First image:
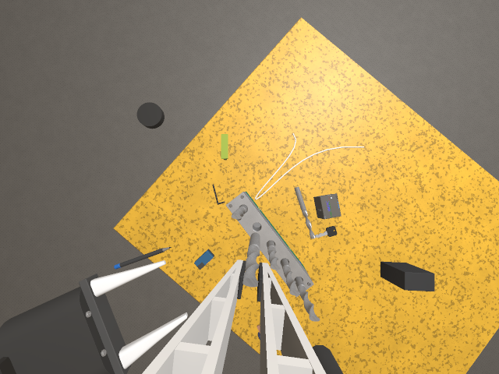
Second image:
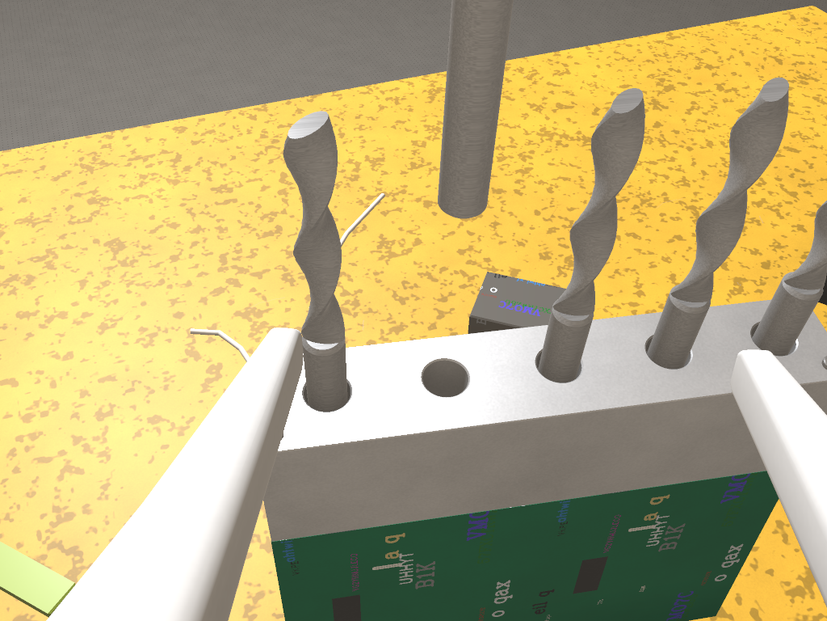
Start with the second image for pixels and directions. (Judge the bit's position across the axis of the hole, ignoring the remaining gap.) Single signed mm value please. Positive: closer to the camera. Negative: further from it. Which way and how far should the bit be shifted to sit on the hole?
-1.0
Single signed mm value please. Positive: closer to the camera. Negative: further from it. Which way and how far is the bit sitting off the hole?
1.0
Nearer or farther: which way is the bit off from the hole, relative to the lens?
Nearer
